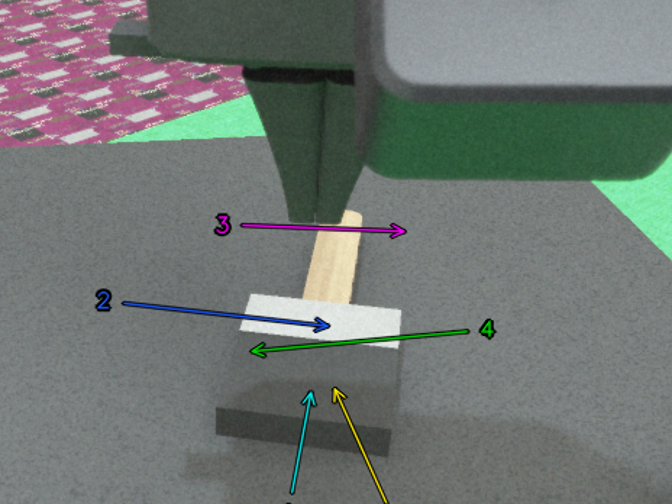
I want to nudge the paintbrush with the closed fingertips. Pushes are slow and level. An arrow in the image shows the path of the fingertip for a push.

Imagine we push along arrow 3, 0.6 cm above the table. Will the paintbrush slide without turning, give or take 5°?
No.
